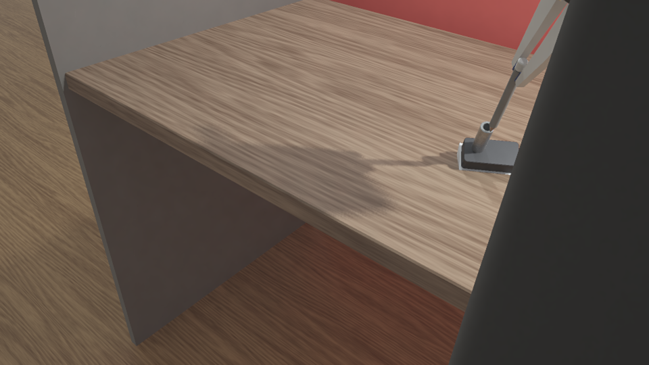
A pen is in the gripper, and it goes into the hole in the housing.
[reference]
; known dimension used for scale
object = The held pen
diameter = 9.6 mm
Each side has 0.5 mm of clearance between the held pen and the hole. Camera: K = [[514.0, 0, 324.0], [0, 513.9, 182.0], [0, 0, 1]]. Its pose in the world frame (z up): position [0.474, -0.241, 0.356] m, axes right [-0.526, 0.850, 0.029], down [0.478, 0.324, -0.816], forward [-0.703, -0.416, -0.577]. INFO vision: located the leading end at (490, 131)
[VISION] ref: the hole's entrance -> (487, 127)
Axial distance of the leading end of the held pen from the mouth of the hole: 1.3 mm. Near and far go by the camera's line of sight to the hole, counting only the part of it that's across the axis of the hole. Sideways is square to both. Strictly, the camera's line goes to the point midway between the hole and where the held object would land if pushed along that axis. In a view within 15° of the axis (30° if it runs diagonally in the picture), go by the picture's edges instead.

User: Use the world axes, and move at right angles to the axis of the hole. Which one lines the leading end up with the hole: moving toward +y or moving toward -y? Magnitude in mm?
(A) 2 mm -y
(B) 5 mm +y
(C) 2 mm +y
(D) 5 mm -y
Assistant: D
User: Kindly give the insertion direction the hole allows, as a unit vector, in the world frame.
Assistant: [-0.45, -0.20, -0.87]
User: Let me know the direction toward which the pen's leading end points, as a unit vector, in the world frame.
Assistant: [-0.38, -0.19, -0.91]
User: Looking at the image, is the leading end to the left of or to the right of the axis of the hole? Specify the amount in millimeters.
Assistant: 5 mm right
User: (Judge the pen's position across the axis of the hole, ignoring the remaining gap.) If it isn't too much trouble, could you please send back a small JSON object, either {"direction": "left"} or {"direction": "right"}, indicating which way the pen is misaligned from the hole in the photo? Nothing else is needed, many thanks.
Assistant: {"direction": "right"}
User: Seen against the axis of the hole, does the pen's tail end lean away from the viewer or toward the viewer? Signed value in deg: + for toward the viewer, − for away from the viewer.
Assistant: -4.4
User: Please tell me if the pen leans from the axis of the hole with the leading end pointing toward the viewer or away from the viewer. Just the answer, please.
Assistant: toward
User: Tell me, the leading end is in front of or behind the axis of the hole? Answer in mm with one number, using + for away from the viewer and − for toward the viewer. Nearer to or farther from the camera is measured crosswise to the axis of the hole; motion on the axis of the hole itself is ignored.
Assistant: -5
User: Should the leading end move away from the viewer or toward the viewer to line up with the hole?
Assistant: away
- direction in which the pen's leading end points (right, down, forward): [0.01, 0.50, 0.87]
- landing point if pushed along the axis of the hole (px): (489, 132)
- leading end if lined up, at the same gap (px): (487, 126)
